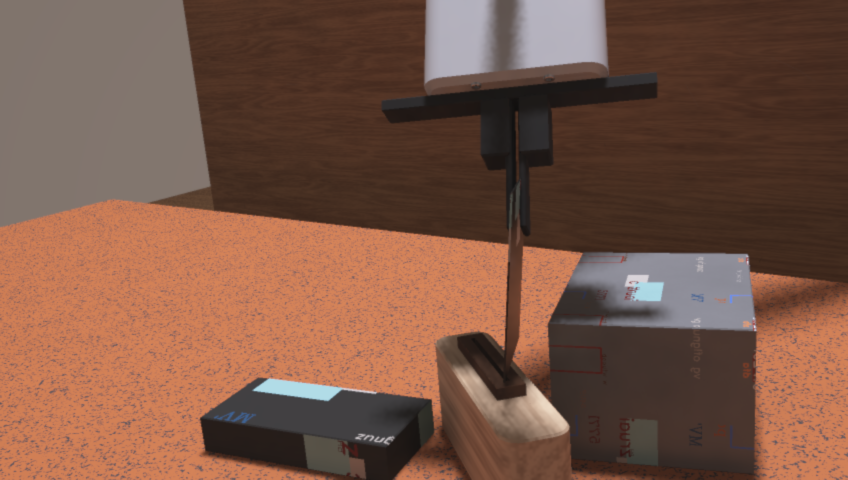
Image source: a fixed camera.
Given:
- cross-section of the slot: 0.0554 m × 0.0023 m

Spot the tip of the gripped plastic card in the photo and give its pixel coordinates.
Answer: [511, 359]

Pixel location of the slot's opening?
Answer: [488, 358]

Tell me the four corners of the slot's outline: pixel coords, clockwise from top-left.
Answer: [470, 338], [475, 337], [509, 380], [504, 381]

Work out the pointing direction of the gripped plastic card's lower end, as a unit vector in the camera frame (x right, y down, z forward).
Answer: [-0.01, 0.96, 0.27]

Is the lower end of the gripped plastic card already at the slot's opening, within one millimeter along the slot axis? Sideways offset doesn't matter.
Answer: Yes

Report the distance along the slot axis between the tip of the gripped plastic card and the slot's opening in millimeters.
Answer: 0 mm

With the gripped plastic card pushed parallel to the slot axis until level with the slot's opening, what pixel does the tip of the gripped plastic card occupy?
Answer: [511, 359]

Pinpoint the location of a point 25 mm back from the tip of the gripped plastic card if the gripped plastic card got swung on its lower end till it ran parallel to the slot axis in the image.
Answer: [508, 309]

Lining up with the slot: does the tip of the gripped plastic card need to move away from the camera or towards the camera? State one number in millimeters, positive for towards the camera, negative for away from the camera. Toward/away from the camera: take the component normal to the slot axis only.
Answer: -3

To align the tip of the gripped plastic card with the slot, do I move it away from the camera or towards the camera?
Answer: Away

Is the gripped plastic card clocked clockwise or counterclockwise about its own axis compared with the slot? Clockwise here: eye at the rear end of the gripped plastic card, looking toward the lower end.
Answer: Clockwise

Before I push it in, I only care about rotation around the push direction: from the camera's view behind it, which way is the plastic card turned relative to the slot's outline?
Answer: Clockwise

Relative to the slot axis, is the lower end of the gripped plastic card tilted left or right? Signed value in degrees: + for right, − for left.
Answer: -5

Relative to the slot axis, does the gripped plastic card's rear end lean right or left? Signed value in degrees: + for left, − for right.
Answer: -5

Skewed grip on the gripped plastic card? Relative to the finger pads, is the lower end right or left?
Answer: Left
